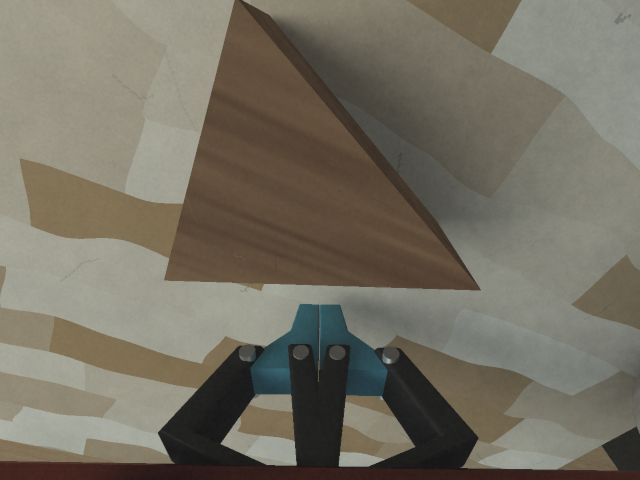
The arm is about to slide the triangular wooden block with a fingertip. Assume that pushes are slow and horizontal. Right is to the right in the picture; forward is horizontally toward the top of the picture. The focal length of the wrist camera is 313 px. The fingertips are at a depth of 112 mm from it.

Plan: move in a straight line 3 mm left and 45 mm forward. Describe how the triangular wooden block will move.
It slides along with almost no turn.

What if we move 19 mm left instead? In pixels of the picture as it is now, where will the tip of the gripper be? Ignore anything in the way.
[265, 316]

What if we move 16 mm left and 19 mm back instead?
[277, 352]

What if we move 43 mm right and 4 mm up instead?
[444, 326]

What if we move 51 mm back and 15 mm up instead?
[319, 436]

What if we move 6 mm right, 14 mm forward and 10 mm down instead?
[337, 269]
